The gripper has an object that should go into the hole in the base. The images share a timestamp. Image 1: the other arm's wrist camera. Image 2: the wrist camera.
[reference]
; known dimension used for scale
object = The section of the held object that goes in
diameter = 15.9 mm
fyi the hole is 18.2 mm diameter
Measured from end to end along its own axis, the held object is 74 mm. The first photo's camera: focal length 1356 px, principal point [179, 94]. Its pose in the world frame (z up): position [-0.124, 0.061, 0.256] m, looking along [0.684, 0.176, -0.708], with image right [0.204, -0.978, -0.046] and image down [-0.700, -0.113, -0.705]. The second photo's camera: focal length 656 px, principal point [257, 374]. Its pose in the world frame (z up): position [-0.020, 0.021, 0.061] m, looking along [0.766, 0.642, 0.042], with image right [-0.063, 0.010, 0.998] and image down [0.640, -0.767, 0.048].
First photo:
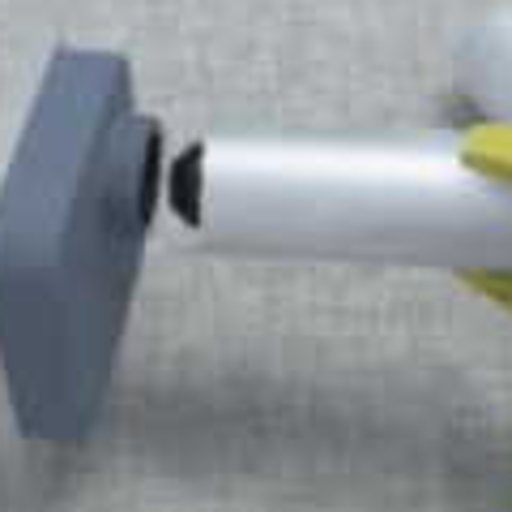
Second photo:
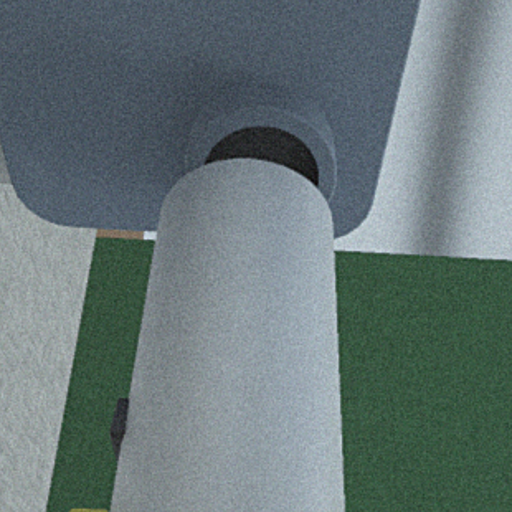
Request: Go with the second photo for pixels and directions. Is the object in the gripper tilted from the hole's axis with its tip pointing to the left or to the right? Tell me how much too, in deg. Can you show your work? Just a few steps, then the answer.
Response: Tip at [248, 198]
30 mm back along its center line: [238, 358]
If it were straight, that would be at [243, 342]
The difference has a component of 5.3 px to the left
At about 7.94 px/mm, that's 5.3 / 7.94 = 0.7 mm
Its back end leans asin(0.7 / 30) = 1° that way, so its tip points to the right
=> 1° right
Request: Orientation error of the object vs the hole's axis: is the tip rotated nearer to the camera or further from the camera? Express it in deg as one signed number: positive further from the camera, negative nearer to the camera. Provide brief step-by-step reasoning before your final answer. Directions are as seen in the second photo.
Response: Tip at [248, 198]
30 mm back along its center line: [238, 358]
If it were straight, that would be at [243, 342]
The difference has a component of 17.5 px further from the camera
At about 5.31 px/mm, that's 17.5 / 5.31 = 3.3 mm
Its back end leans asin(3.3 / 30) = 6° that way, so its tip points nearer to the camera
=> -6
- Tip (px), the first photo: [170, 183]
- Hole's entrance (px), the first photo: [150, 178]
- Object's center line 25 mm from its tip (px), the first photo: [302, 191]
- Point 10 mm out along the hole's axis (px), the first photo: [202, 185]
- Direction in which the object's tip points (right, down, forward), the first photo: [-1.00, -0.05, 0.09]
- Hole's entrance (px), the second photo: [260, 180]
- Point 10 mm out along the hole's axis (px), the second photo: [260, 219]
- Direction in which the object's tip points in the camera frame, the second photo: [0.03, -0.83, 0.55]
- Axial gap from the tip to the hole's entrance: 3.6 mm
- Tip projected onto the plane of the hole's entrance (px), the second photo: [248, 184]
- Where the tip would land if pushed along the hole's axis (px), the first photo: [151, 181]
